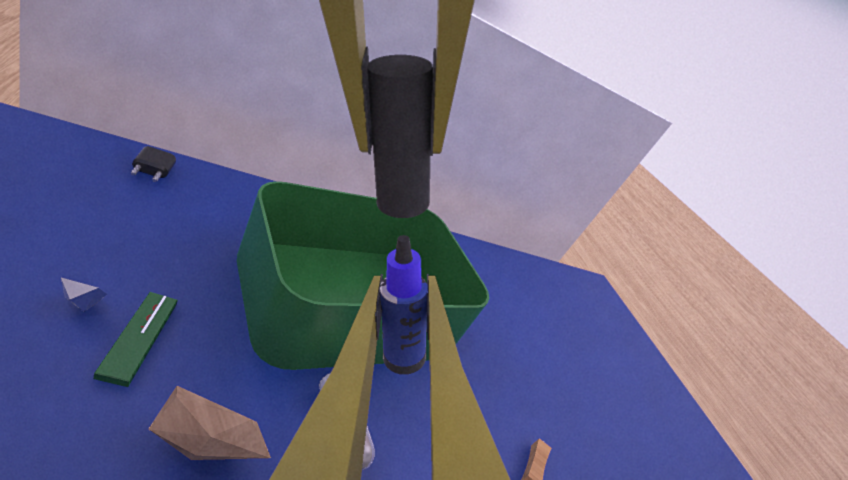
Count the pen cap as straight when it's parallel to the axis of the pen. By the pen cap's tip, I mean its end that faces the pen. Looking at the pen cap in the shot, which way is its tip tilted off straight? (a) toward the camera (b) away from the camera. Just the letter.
b
